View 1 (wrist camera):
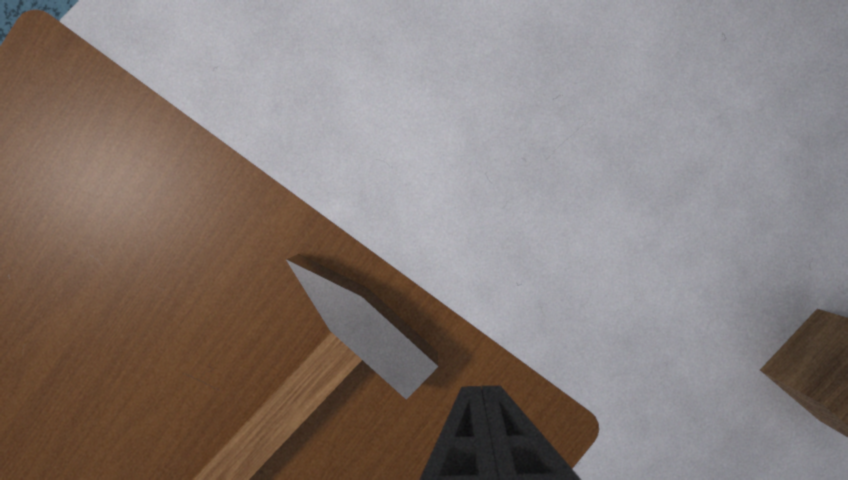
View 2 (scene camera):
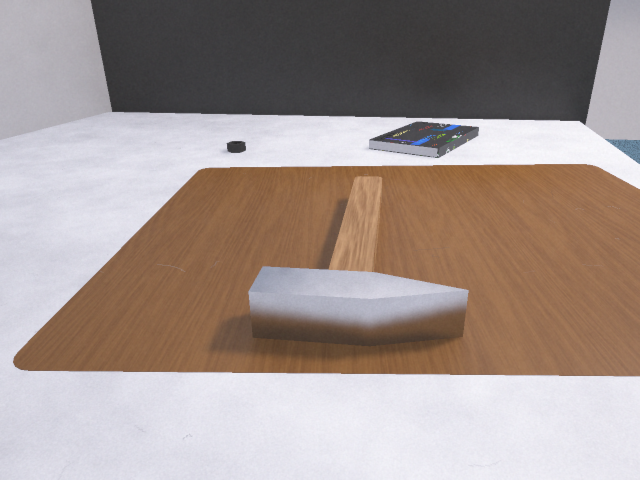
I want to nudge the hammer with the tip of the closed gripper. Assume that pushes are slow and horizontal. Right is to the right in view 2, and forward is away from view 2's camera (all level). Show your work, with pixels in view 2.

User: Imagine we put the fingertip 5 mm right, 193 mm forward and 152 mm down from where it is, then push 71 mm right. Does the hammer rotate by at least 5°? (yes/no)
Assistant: Center of mass: [341, 294]
Path: [304, 200] to [398, 198]
Looking along the push, its line passes 137 mm left of the center of mass.
Pushing on the left turns it clockwise.
Answer: yes
